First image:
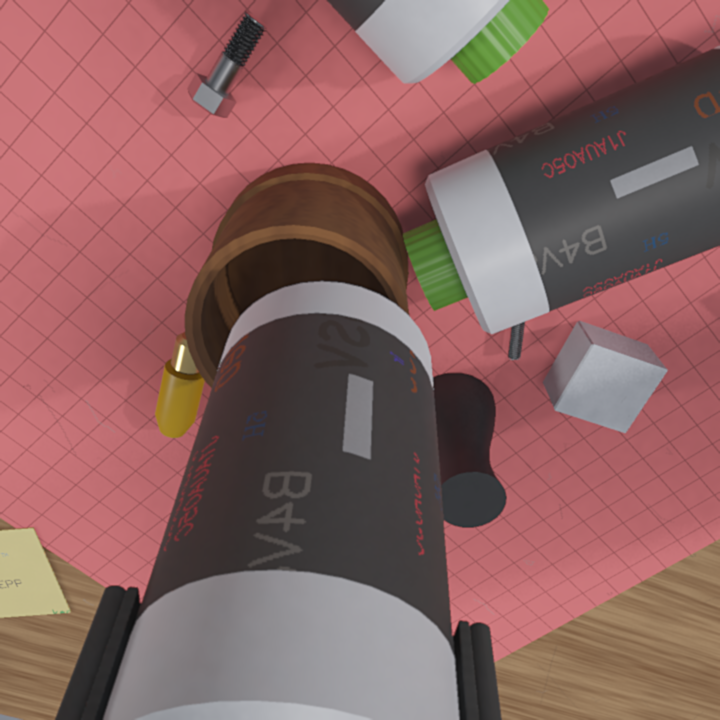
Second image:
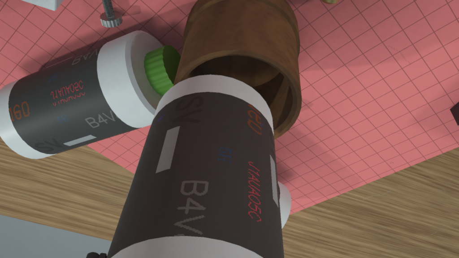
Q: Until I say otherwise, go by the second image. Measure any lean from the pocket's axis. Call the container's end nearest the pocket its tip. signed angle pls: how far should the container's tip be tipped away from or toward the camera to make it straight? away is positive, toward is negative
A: -8.3°
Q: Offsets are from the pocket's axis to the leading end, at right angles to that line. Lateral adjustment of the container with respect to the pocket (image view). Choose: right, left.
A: Right
